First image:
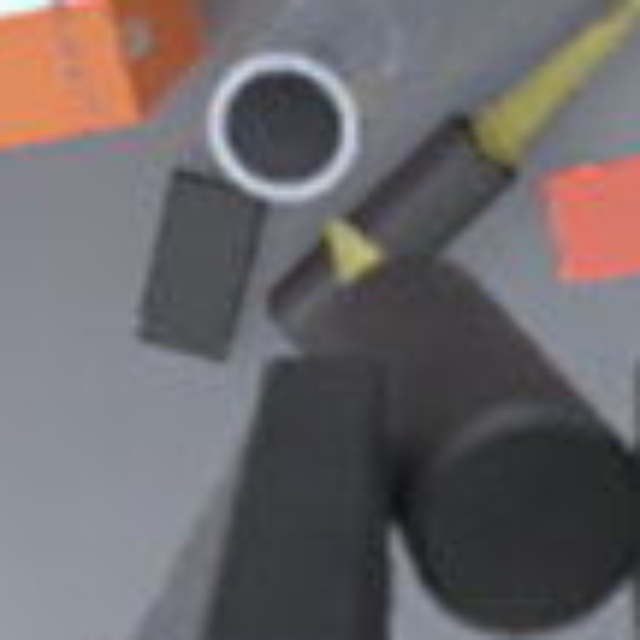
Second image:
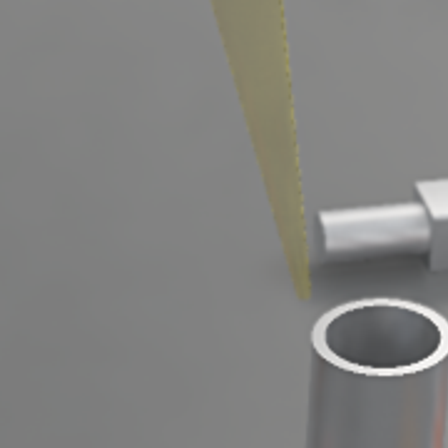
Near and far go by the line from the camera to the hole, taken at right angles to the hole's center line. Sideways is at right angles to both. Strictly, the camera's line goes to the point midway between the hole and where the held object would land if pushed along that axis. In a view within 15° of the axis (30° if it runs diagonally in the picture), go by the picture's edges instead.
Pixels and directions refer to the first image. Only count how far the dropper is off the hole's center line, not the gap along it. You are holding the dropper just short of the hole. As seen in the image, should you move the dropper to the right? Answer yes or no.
No

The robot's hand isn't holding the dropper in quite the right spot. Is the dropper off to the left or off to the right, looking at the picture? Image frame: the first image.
It's off to the right.

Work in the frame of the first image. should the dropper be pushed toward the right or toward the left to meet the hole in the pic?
toward the left

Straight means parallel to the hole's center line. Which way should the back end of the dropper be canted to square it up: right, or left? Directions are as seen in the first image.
It should be canted left.

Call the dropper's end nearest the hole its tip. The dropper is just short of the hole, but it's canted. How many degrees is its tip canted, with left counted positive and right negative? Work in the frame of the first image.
+10°

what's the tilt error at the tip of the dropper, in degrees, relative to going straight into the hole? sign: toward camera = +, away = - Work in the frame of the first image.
-11°

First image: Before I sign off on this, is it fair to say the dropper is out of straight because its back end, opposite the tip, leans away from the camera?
No

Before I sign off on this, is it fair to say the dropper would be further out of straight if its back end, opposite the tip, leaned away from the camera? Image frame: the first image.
No

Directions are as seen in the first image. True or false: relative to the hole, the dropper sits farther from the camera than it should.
True

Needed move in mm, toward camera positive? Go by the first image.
7.3 mm
